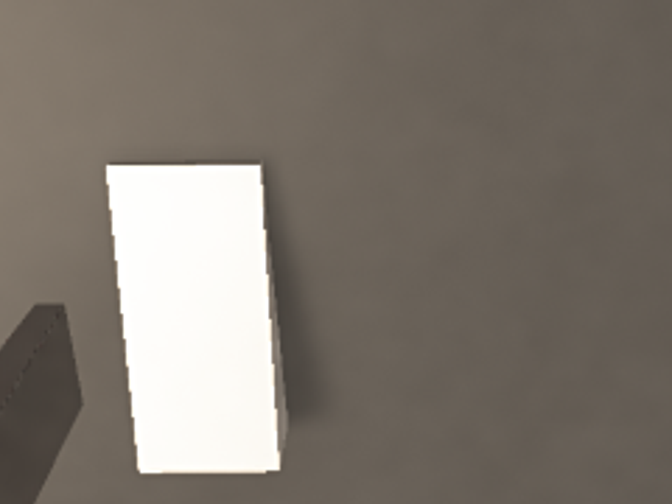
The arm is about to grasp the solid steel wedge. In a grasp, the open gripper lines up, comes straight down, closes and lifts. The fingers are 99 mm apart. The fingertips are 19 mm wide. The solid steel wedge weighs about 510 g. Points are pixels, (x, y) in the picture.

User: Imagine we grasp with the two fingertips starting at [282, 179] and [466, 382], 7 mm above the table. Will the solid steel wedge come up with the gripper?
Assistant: No.
